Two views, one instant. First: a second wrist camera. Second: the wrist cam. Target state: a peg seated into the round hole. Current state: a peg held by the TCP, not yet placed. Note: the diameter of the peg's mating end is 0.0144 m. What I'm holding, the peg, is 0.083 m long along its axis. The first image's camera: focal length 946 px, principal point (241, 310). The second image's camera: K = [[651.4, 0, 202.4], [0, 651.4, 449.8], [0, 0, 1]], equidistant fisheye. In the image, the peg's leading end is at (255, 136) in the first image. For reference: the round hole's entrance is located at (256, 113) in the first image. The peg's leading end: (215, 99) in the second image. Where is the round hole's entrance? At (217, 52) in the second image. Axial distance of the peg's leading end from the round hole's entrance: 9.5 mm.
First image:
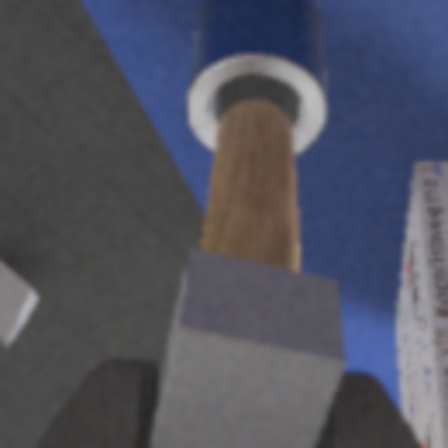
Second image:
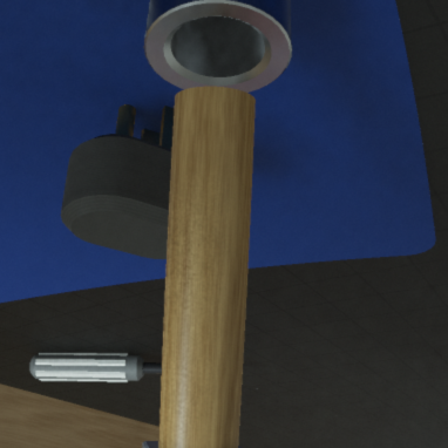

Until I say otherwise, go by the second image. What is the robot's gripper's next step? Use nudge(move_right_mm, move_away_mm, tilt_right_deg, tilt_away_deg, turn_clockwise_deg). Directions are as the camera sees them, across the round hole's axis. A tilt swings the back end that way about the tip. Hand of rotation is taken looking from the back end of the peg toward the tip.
nudge(0.0, -2.6, 0, -21, 0)
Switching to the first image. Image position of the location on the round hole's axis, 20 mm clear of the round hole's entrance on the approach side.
(252, 186)
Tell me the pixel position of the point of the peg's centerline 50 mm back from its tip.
(249, 268)
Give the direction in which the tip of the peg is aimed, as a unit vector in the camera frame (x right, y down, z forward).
[0.03, -0.53, 0.85]
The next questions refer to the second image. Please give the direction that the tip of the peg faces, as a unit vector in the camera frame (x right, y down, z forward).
[0.05, -0.98, -0.21]
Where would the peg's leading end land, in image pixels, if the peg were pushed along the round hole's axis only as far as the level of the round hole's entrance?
(217, 61)
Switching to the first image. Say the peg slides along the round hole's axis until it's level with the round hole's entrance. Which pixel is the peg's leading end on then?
(256, 103)
